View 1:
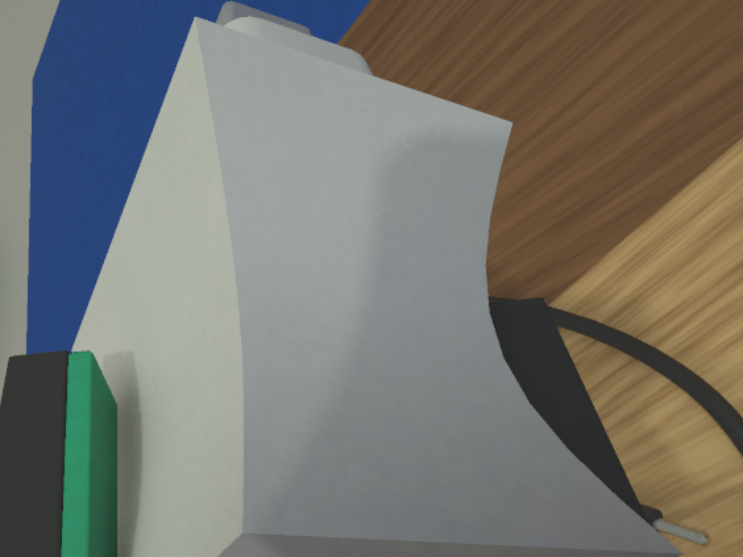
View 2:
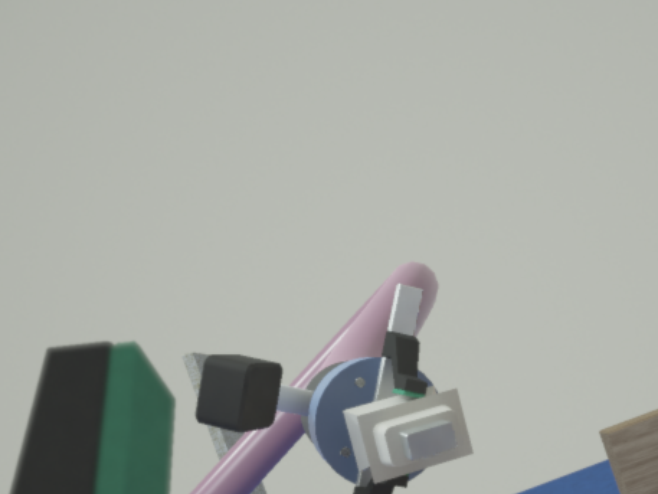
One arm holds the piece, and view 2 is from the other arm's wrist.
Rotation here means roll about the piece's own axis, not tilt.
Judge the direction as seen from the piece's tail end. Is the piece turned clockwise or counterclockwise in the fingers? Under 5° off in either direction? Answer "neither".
clockwise

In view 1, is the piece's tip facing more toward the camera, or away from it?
away

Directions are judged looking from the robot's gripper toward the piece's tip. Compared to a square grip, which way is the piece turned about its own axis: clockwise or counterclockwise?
clockwise
